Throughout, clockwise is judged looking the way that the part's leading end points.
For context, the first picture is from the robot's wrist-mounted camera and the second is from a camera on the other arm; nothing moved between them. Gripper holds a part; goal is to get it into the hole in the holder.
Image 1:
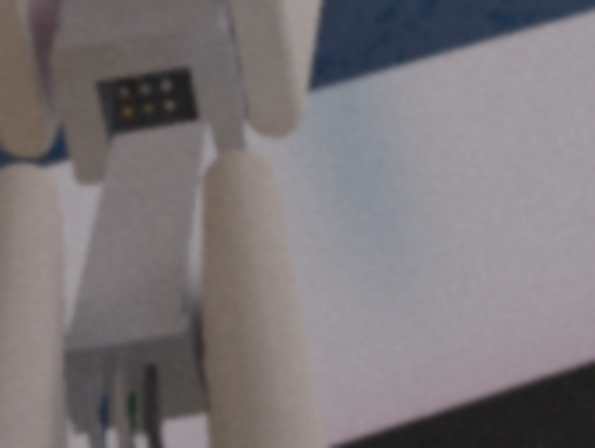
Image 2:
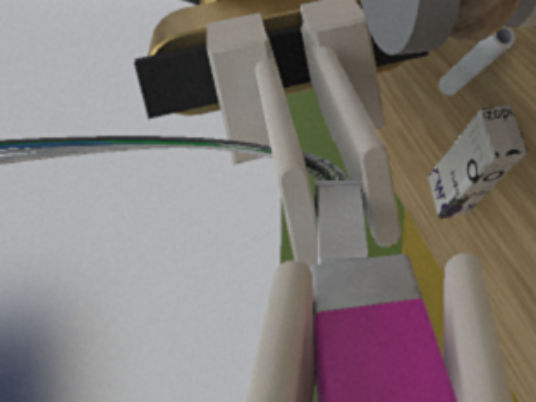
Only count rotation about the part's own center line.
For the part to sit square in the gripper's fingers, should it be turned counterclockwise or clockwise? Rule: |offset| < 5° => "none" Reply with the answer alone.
Clockwise
